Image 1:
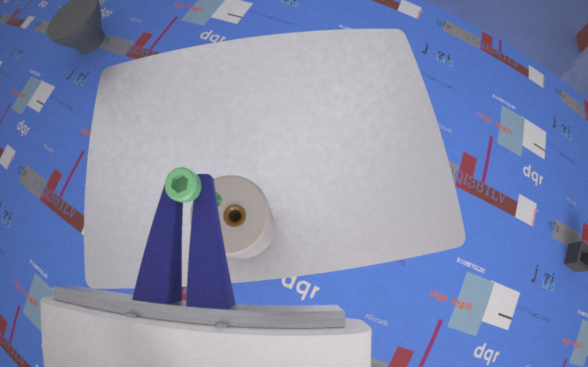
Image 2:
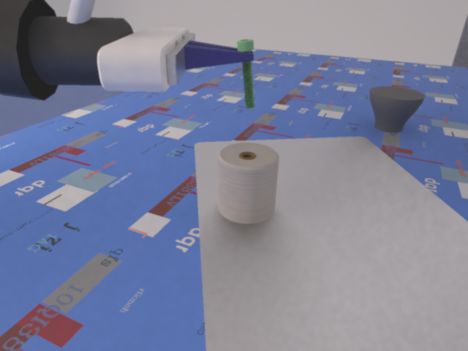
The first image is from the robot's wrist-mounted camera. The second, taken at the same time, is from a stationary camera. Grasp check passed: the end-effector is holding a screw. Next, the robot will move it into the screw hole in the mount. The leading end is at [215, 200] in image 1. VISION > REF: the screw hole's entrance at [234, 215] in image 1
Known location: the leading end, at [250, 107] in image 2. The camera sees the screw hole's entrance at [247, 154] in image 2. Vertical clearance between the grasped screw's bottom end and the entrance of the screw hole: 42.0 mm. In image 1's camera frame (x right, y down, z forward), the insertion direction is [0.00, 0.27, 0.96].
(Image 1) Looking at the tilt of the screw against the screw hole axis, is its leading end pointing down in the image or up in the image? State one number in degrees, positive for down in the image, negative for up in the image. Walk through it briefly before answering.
Leading end at [215, 200]
50 mm back along its center line: [181, 184]
If it were straight, that would be at [182, 170]
The difference has a component of 14.1 px down in the image
At about 2.63 px/mm, that's 14.1 / 2.63 = 5.4 mm
Its rear end leans asin(5.4 / 50) = 6° that way, so its leading end points up in the image
Answer: -6
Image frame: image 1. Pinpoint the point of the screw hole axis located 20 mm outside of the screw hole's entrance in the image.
[228, 209]
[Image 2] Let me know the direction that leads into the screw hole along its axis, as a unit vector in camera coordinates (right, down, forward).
[-0.02, 0.88, 0.47]
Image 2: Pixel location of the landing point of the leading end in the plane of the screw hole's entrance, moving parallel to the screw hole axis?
[248, 153]
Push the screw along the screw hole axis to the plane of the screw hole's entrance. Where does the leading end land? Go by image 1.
[230, 214]
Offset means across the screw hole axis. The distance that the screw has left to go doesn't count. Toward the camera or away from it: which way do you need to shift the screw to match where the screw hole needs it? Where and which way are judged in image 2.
Toward
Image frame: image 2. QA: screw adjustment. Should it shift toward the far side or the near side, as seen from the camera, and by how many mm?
Near side, 2.3 mm
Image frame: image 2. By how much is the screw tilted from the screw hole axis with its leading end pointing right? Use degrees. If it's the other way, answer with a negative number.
6
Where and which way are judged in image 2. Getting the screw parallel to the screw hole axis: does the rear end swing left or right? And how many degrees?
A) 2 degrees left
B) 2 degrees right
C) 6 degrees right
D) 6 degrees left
C
